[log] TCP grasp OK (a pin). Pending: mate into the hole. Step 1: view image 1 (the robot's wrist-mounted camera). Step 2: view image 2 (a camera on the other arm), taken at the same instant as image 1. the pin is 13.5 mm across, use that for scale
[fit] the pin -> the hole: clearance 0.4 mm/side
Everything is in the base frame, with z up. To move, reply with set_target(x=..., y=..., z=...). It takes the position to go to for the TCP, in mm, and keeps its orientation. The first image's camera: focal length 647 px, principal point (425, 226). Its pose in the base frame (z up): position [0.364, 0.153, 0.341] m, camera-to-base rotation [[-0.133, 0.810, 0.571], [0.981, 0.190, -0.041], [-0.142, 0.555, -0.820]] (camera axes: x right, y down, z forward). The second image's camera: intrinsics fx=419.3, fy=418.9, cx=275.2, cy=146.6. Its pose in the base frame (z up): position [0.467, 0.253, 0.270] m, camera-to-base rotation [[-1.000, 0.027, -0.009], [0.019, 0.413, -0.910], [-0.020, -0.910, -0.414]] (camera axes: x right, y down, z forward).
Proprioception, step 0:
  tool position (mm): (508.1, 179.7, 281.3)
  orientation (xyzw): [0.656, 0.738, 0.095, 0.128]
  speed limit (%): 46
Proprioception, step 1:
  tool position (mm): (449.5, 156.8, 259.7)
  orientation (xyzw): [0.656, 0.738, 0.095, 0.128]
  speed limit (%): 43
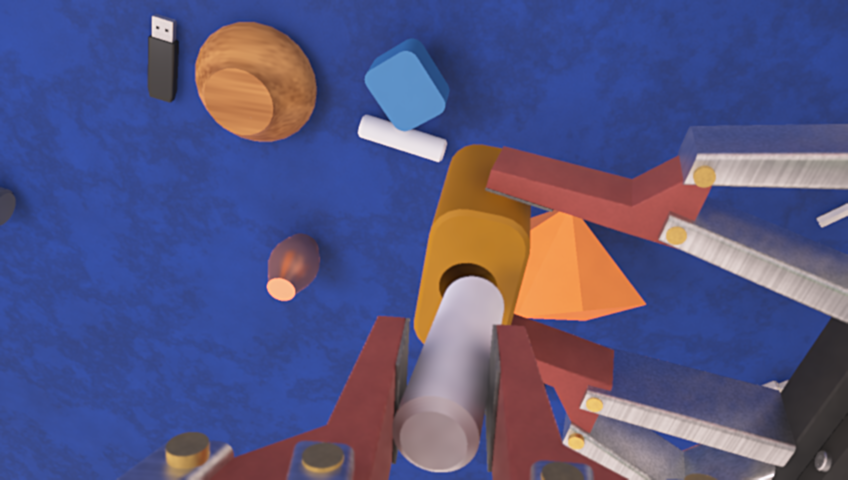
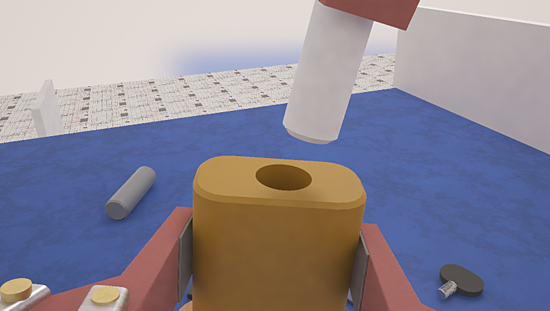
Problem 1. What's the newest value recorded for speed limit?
43%
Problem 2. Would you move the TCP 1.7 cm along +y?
set_target(x=449.5, y=173.8, z=259.7)
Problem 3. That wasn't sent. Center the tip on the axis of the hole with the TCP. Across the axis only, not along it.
set_target(x=454.2, y=155.2, z=260.2)
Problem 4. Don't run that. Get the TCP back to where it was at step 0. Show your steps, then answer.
Now at (449.5, 156.8, 259.7)
Move by (58.6, 22.9, 21.6)
x: 449.5 + 58.6 = 508.1
y: 156.8 + 22.9 = 179.7
z: 259.7 + 21.6 = 281.3
So: set_target(x=508.1, y=179.7, z=281.3)
